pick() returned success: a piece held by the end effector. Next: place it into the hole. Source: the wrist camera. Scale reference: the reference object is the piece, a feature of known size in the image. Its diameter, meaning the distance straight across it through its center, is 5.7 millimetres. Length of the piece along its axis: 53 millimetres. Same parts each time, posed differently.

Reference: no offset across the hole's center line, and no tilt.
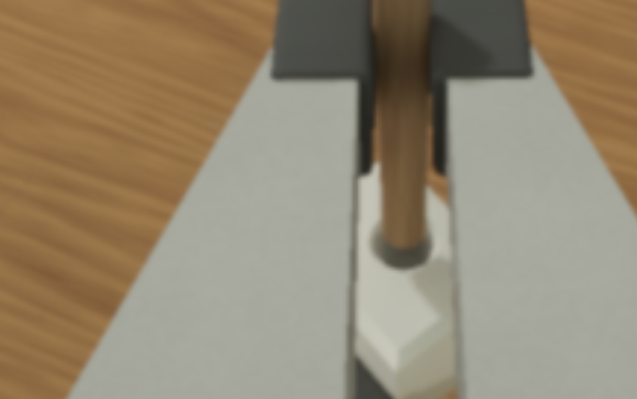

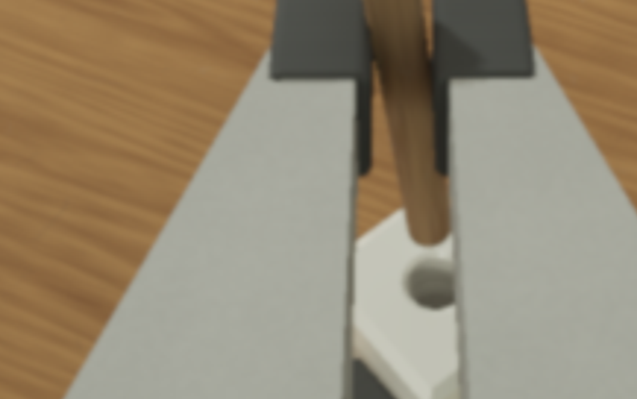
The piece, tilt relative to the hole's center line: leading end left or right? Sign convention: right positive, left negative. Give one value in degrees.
3.9
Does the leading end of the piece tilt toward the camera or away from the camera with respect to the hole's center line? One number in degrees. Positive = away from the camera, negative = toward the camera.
0.0
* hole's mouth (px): x=435, y=281
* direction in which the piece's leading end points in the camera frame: [0.08, 0.56, 0.82]

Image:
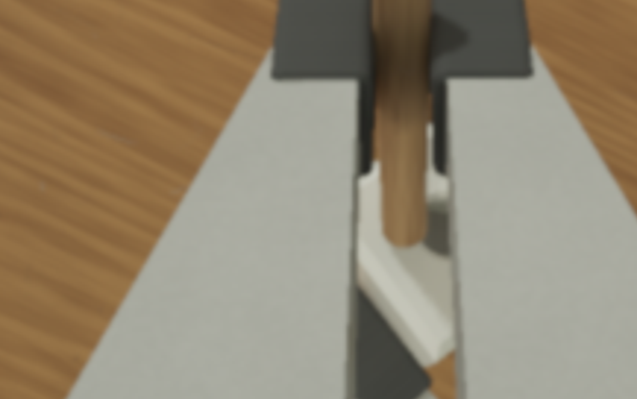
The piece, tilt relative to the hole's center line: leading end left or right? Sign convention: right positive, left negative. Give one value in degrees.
8.2
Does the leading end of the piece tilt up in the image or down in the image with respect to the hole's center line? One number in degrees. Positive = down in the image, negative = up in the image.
18.9
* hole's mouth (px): x=447, y=225
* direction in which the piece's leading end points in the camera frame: [-0.01, 0.56, 0.83]

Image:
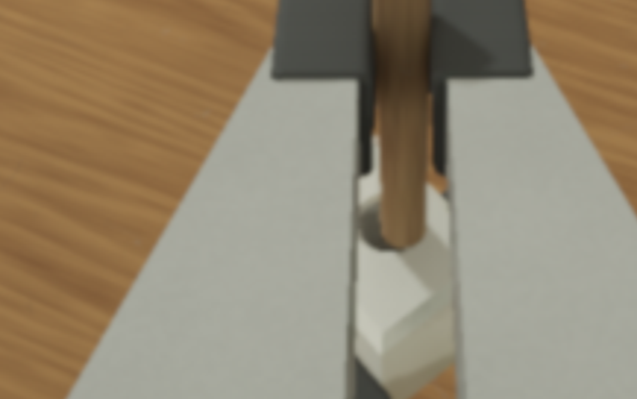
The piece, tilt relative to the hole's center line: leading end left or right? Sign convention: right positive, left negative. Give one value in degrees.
0.0
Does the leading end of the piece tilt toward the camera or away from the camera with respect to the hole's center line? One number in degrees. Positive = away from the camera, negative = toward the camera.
0.0
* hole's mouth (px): x=389, y=223
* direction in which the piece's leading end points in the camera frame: [-0.01, 0.56, 0.83]
